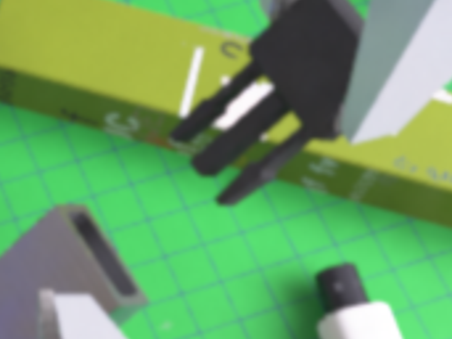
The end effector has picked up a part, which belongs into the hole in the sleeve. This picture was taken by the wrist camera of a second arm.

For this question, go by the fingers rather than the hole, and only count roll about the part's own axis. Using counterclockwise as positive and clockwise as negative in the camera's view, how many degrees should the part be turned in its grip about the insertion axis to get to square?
-14°
